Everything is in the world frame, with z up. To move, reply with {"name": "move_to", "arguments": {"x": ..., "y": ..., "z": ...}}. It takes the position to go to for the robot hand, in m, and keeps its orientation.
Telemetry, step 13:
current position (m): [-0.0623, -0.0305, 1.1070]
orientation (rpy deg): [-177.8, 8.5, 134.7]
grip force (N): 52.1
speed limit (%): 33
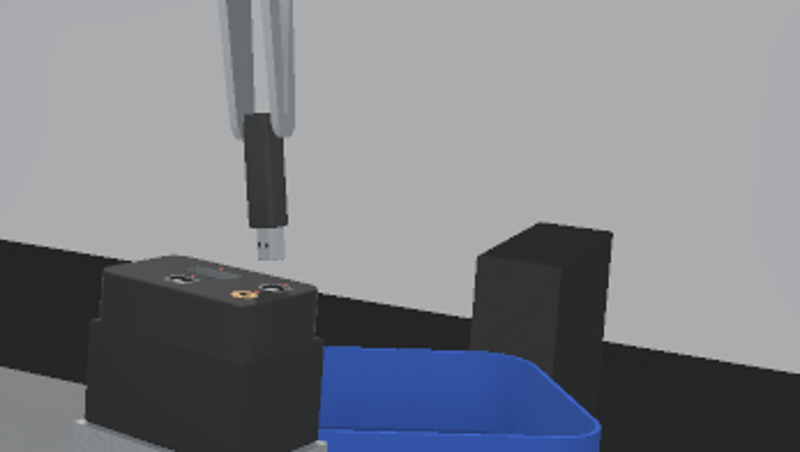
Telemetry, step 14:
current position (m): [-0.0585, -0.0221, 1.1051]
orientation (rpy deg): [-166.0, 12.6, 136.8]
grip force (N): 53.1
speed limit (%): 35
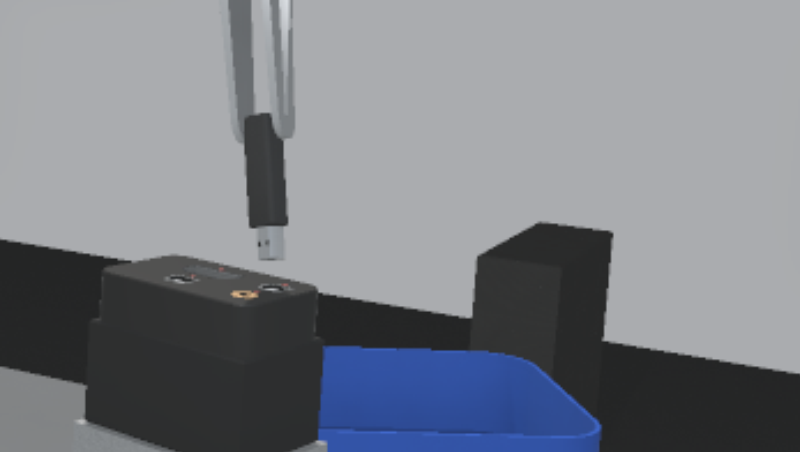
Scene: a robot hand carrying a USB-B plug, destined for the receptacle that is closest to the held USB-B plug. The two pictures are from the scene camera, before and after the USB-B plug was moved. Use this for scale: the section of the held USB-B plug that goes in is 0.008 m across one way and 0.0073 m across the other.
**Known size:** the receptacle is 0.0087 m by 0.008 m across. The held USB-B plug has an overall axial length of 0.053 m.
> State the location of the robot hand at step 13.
[-0.0623, -0.0305, 1.1070]

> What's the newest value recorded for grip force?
53.1 N
